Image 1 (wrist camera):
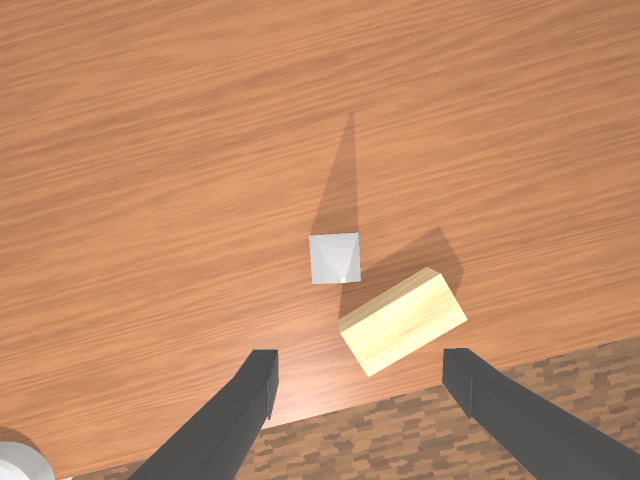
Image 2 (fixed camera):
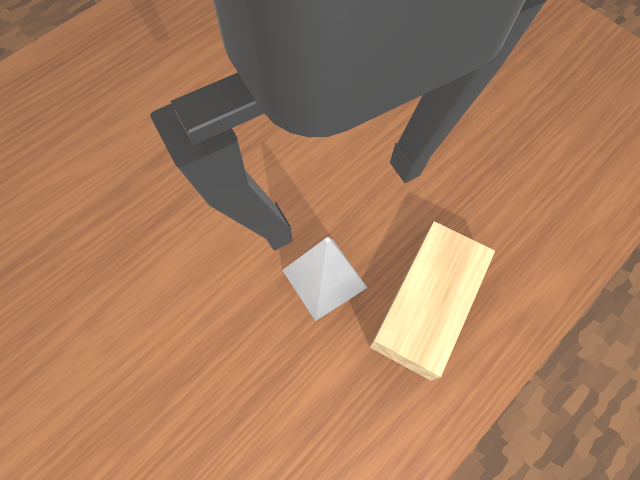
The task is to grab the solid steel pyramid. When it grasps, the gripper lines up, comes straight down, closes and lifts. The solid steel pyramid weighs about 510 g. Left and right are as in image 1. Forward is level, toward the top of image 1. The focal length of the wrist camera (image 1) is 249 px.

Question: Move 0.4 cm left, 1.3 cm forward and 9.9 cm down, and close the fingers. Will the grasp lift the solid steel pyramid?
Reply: Yes

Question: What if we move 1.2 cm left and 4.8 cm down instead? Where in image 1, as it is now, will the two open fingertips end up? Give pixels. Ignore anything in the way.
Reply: [271, 313] and [378, 312]

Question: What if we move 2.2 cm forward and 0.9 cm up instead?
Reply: [272, 318] and [460, 317]
